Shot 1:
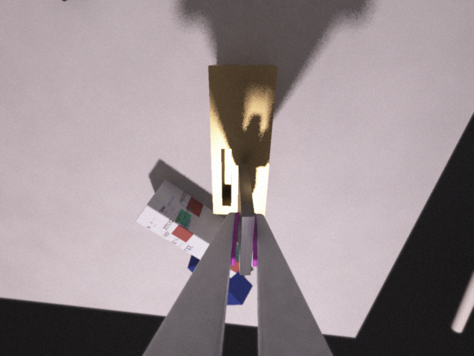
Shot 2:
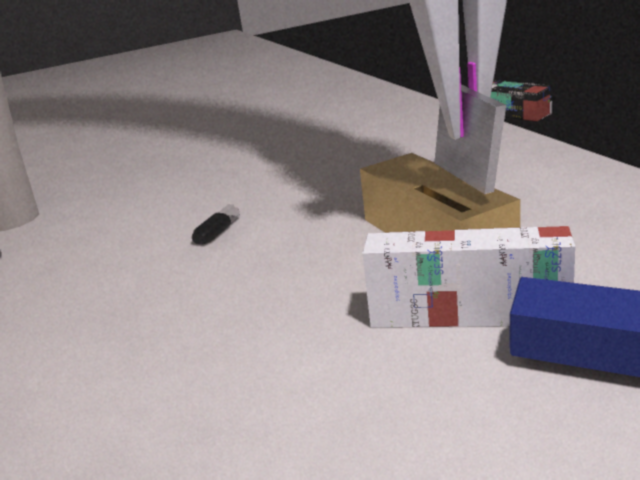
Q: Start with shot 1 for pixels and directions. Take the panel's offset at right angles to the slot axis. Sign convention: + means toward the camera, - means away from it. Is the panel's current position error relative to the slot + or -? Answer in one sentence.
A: The error is -.
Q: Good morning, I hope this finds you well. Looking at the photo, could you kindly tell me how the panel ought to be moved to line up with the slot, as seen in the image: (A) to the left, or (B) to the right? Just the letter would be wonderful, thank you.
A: A
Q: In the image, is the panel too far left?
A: No
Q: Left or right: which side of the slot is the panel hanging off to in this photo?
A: right
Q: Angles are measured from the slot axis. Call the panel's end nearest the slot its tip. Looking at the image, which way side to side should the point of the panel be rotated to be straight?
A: Right
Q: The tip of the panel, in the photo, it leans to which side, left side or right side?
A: left
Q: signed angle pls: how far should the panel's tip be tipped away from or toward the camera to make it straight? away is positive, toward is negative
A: +6.1°
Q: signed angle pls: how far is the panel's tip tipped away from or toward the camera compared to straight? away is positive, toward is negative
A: -6.1°
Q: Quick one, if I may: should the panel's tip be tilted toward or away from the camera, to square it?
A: Away
